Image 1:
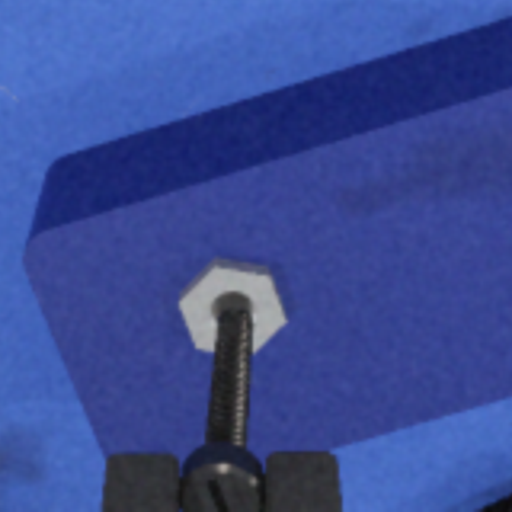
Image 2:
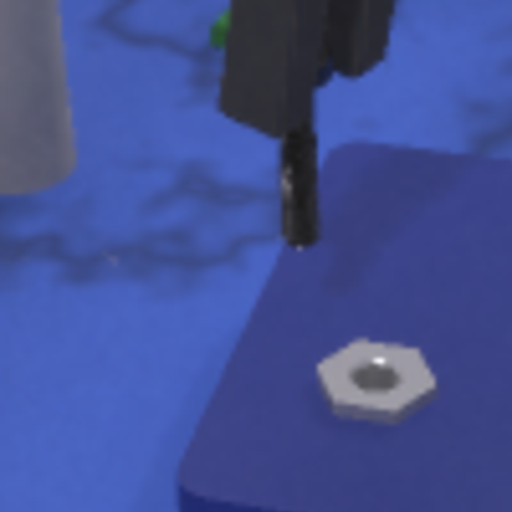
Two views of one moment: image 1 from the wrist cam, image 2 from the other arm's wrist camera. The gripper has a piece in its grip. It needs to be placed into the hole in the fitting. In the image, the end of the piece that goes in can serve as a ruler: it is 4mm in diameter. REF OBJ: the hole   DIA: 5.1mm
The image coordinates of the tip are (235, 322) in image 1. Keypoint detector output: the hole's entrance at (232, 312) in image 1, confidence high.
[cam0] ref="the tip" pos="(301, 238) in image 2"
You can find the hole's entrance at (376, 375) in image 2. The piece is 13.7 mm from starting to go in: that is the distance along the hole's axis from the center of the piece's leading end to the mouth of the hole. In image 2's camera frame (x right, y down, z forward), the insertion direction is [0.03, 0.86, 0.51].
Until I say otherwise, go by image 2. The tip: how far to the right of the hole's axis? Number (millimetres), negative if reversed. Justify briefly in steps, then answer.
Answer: Tip at (301, 238), hole at (376, 375)
Gap along the axis ≈ 13.7 mm
Pushed straight in, it lands at (301, 345)
Its miss has a component of 75.1 px to the left
Scale that way ≈ 9.39 px/mm
Offset = 75.1 / 9.39 = 8.0 mm
Final answer: -8.0
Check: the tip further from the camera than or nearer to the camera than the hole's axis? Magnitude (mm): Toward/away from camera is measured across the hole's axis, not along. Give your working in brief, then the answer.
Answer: Image 2: tip at (301, 238), hole at (376, 375)
Image 1: tip at (235, 322), hole at (232, 312)
Let g be the gap along the axis, d the offset away from image 2's camera, and s the offset to the right in image 2
s ≈ -8.0 mm
In image 2 it looks 14.0 mm out along the axis: 0.81 g + 0.59 d + 0.01 s = 14.0
In image 1 it looks 0.9 mm out along the axis: 0.61 g - 0.41 d + 0.68 s = 0.9
Solving: g = 13.7 mm, d = 5.0 mm
Final answer: further, 5.0 mm
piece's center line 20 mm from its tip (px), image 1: (223, 476)
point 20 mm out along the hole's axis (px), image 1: (233, 445)
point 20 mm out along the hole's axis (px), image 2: (379, 215)
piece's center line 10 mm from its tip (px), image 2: (298, 159)
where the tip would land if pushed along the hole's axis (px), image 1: (234, 242)
